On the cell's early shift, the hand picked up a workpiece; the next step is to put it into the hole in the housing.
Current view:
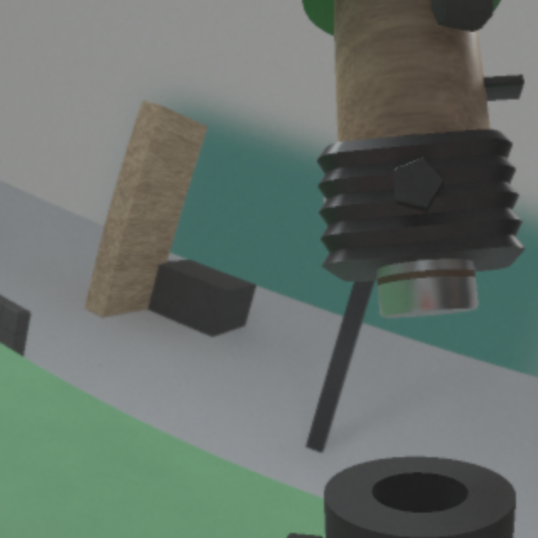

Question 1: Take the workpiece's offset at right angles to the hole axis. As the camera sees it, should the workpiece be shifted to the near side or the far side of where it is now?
the near side

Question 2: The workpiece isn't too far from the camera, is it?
Yes, it is.

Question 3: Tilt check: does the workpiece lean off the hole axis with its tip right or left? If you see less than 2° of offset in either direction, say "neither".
right

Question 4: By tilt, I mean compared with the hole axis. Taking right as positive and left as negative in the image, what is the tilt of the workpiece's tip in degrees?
6°

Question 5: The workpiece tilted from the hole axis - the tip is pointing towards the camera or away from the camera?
towards

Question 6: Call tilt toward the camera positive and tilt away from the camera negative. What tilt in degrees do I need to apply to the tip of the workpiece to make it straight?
-11°

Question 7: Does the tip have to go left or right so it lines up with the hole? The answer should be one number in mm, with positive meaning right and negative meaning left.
-1

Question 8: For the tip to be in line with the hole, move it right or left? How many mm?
left, 1 mm

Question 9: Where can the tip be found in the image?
(429, 313)

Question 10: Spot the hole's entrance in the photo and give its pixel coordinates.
(420, 491)

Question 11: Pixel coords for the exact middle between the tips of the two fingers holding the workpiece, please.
(401, 54)

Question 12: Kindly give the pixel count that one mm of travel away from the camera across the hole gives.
2.9

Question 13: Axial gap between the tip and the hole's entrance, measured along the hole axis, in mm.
26 mm

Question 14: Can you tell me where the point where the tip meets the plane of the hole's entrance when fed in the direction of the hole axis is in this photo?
(425, 487)

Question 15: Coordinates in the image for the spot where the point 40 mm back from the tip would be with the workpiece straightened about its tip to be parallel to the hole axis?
(436, 28)
